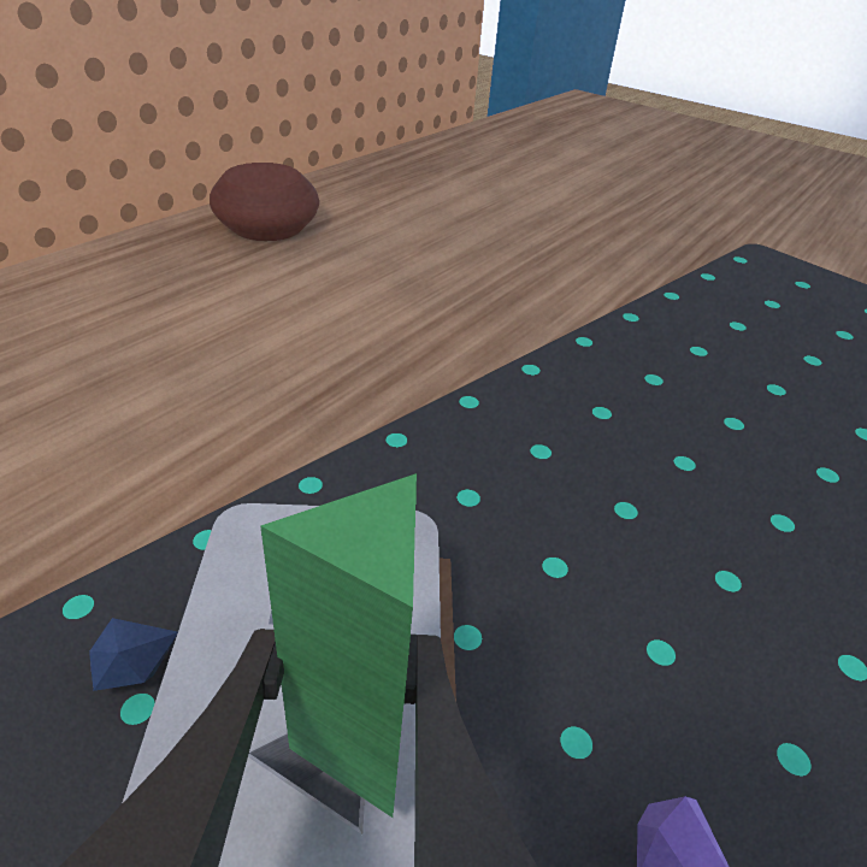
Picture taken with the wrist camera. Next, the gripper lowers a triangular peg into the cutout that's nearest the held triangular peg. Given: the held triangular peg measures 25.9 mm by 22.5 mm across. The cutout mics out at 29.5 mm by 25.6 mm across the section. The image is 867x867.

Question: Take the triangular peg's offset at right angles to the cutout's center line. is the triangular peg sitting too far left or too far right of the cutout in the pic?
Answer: too far right
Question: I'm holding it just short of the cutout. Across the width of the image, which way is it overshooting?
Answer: To the right.
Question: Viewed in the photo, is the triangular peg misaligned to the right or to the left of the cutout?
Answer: Right
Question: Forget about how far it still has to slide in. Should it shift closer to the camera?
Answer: No
